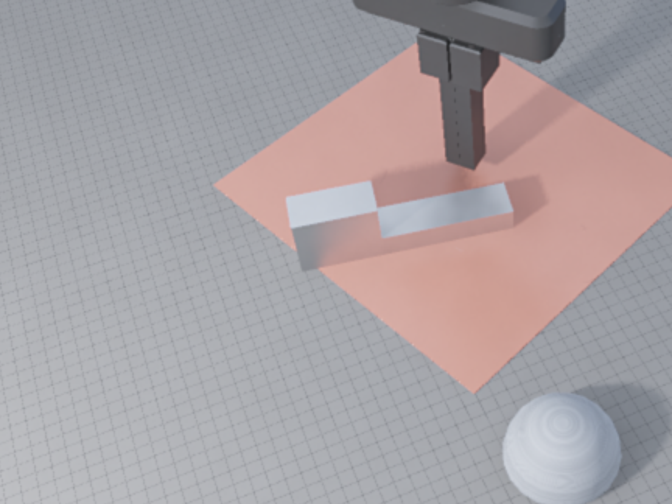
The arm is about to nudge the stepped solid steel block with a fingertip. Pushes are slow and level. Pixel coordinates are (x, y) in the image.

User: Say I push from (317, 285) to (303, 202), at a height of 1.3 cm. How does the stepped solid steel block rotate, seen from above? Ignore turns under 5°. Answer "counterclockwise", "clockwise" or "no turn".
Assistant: clockwise
